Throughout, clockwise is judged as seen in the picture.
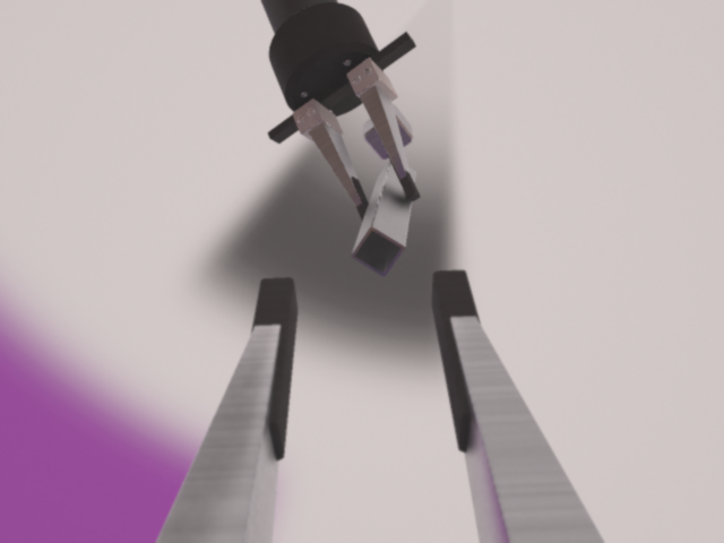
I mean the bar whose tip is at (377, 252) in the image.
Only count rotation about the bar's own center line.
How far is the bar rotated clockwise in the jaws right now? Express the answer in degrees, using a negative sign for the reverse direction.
-24
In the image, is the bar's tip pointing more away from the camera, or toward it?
toward
